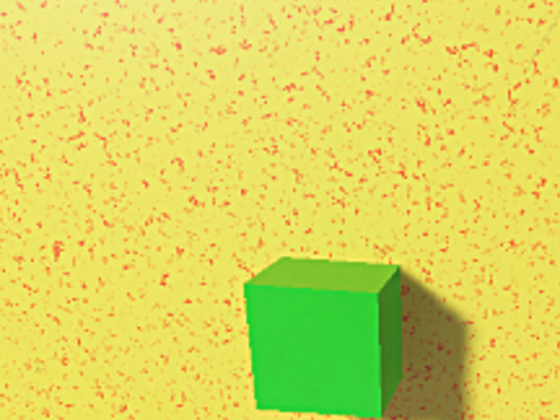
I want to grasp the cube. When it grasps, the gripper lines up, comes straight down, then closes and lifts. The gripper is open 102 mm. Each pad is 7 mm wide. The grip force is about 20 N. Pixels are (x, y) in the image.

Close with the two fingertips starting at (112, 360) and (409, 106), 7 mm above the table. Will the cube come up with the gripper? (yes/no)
no
